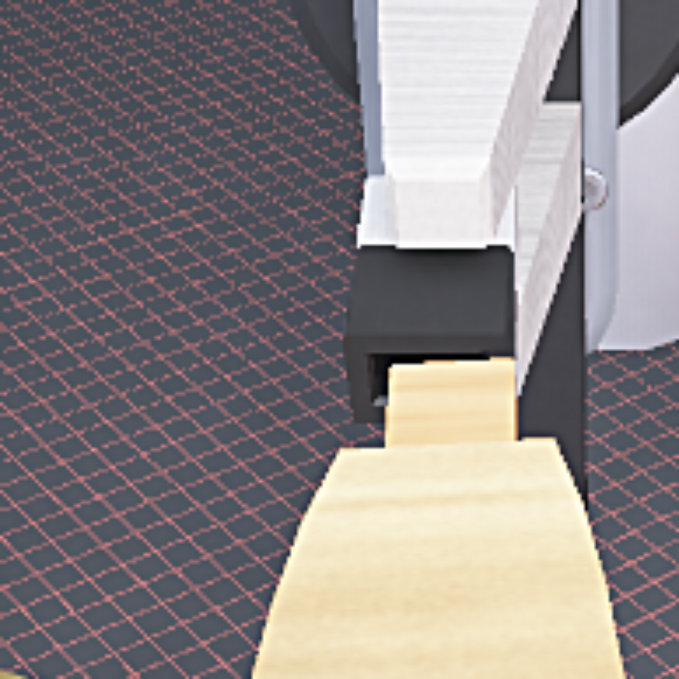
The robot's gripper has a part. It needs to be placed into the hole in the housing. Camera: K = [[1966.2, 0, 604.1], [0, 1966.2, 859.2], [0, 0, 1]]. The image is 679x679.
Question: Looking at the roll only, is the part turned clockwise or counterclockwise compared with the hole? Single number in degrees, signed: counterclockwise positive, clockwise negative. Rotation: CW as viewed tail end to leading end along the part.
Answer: 2

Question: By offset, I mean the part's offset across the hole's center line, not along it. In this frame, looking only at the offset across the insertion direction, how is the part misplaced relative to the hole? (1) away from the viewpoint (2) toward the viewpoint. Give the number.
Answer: 2

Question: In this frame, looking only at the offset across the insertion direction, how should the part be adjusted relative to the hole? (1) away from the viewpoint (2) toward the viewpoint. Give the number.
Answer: 1

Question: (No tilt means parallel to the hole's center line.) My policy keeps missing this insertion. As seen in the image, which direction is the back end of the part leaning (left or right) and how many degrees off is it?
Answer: Right, 2 degrees

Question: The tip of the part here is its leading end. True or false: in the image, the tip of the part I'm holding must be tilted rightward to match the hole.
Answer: True

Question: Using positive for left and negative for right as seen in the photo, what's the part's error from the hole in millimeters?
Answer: -1.9 mm
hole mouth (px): (429, 379)
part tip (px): (454, 384)
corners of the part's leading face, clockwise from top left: (393, 364), (511, 358), (514, 403), (399, 409)
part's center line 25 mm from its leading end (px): (448, 625)
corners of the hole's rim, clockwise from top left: (372, 358), (482, 357), (484, 400), (377, 400)
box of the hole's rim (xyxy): [372, 357, 484, 400]
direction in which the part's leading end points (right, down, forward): [-0.04, -0.74, 0.68]
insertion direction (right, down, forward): [0.00, -0.75, 0.66]
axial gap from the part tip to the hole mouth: 18.2 mm
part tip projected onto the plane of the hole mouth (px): (466, 239)
